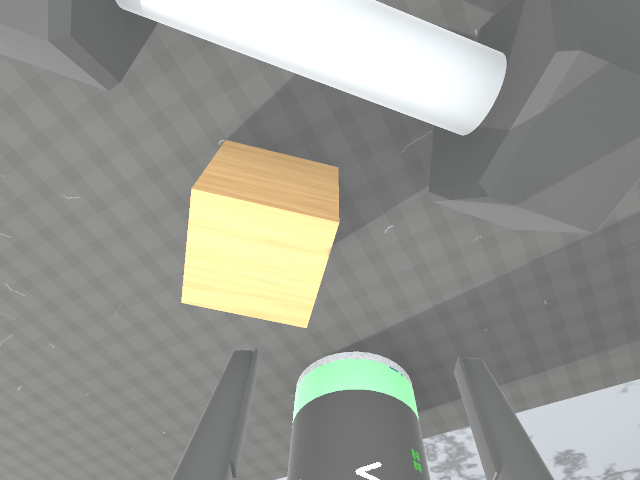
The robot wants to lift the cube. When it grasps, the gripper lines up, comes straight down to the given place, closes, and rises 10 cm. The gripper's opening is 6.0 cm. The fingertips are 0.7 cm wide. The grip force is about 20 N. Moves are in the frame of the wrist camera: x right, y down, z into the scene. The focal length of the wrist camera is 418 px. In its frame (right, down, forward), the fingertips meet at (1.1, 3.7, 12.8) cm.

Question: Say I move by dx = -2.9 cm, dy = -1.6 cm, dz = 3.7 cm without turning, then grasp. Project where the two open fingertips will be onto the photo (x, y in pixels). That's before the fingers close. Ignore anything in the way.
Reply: (199, 290) and (351, 295)

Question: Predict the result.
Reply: It slips out as the fingers close.

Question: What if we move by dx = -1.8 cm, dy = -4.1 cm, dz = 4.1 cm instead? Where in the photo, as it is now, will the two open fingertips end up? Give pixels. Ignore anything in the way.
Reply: (229, 227) and (378, 231)

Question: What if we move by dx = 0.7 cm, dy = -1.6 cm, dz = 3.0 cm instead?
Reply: (288, 292) and (447, 297)

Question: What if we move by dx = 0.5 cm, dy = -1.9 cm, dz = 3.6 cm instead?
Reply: (283, 281) and (437, 286)

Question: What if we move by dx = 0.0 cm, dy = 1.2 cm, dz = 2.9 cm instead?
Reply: (270, 366) and (430, 372)
